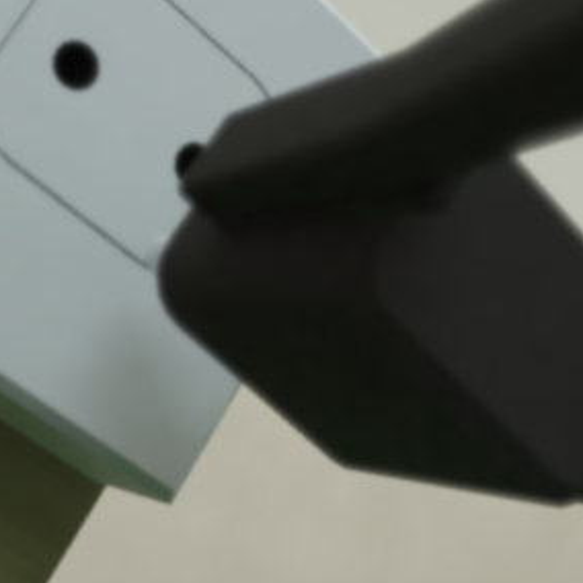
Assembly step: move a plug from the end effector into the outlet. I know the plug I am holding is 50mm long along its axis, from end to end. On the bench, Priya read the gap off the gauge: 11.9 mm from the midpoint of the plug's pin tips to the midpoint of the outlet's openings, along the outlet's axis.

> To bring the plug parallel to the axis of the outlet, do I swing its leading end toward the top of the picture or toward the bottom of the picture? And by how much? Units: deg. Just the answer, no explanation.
Up, 1°

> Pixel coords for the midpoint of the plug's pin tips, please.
x=220, y=309

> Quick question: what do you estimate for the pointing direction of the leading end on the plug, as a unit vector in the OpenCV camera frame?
[-0.56, -0.01, 0.83]

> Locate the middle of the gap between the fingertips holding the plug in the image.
x=374, y=312

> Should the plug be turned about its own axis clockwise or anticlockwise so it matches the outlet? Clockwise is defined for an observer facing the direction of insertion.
Anticlockwise

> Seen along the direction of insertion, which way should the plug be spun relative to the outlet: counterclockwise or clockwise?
It should be spun counterclockwise.

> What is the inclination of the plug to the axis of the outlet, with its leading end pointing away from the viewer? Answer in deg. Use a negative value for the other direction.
-1

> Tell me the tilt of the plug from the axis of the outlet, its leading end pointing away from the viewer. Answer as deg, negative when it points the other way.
-1

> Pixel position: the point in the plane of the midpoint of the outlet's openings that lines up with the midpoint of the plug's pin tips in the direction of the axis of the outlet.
x=172, y=307

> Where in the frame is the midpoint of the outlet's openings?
x=137, y=117

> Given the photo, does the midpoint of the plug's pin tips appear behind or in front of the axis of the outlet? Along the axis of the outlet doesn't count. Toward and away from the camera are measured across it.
Behind

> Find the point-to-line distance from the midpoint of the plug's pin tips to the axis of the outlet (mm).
23.2 mm
